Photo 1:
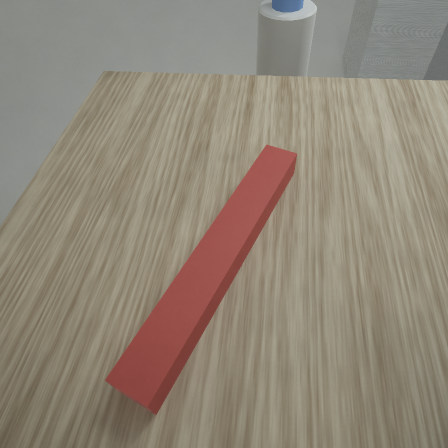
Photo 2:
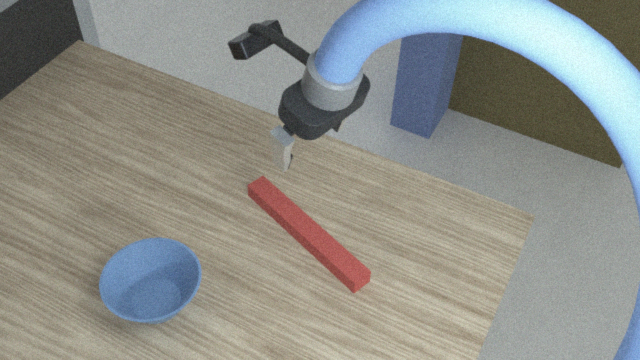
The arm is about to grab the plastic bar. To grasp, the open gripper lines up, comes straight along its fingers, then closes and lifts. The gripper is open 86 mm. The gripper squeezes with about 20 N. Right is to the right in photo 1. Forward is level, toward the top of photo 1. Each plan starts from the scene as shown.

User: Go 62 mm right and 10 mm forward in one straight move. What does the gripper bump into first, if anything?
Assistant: Nothing

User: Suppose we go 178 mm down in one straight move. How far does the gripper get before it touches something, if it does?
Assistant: All the way

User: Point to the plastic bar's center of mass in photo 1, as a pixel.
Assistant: [223, 251]

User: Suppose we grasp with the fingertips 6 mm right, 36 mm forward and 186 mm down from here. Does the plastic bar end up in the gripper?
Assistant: Yes.

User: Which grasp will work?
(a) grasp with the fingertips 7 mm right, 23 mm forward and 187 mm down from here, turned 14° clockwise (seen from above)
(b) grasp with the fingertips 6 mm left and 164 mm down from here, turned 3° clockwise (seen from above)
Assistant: (a)

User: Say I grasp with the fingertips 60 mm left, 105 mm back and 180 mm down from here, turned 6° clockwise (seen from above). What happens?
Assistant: It's held firmly, and lifts cleanly.

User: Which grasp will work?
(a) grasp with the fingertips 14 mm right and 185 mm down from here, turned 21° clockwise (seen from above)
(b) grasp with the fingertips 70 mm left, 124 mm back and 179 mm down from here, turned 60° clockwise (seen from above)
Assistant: (a)

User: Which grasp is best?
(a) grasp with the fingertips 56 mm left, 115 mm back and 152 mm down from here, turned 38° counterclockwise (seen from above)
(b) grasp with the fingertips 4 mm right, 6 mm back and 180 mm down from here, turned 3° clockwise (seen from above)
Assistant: (b)

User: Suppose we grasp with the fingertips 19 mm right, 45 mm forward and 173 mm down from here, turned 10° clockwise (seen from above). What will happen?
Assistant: It's held firmly, and lifts cleanly.
